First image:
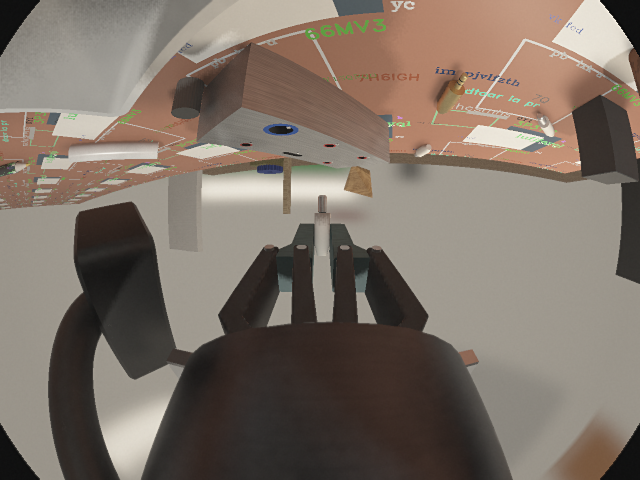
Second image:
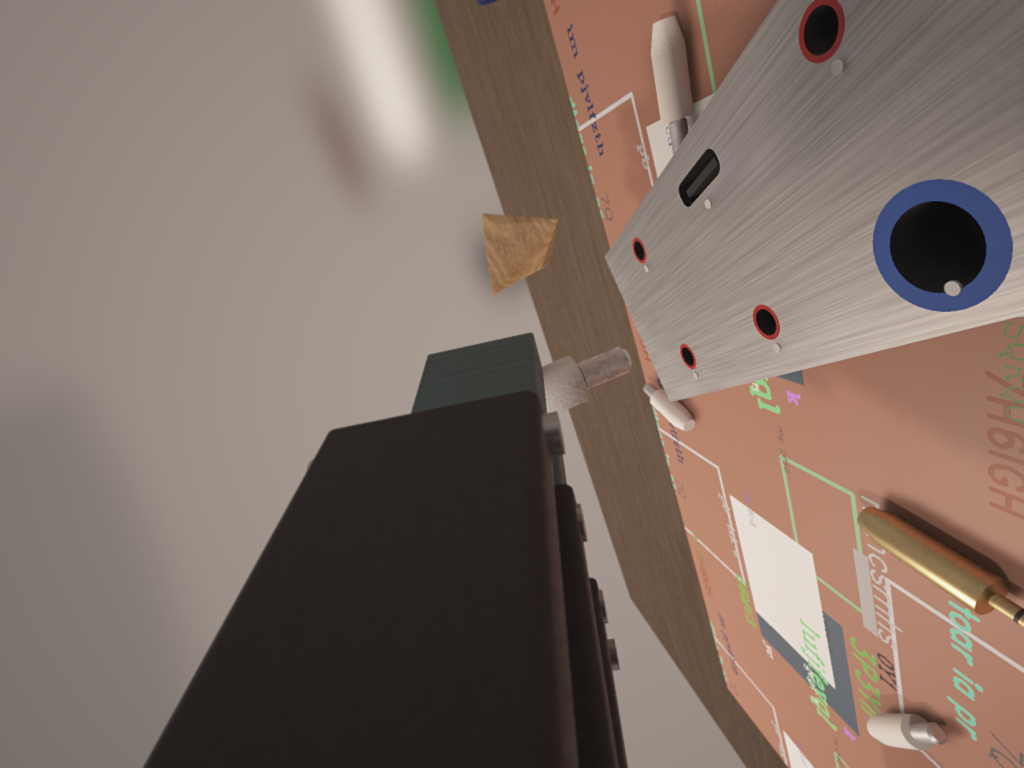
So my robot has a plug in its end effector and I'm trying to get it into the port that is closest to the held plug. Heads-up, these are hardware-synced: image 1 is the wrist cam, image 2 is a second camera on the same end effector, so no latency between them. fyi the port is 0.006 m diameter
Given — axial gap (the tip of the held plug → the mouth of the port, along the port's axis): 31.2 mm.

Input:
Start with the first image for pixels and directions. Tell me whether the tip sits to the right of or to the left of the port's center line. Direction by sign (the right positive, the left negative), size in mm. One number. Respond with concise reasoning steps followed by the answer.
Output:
Tip at [322, 195], port at [329, 145]
Gap along the axis ≈ 31.2 mm
Pushed straight in, it lands at [323, 146]
Its miss has a component of 6.4 px to the left
Scale that way ≈ 1.61 px/mm
Offset = 6.4 / 1.61 = 4.0 mm
=> -4.0

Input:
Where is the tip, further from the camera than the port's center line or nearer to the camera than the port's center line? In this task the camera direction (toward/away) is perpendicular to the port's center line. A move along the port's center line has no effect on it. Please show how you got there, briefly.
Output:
The first image: tip at [322, 195], port at [329, 145]
The second image: tip at [626, 358], port at [766, 322]
Let g be the gap along the axis, d the offset away from the first image's camera, and s the offset to the right in the first image
s ≈ -3.9 mm
In the first image it looks 30.4 mm out along the axis: 0.96 g + 0.28 d = 30.4
In the second image it looks -4.1 mm across the axis (down is positive): -0.63 d + 0.77 s = -4.1
Solving: g = 31.2 mm, d = 1.7 mm
=> Further
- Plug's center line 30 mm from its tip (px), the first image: [322, 243]
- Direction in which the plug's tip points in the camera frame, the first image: [0.01, -0.99, -0.12]
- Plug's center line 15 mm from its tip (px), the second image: [558, 386]
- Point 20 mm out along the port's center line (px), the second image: [682, 357]
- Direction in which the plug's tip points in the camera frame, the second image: [0.92, -0.37, 0.12]
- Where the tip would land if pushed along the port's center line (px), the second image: [760, 302]
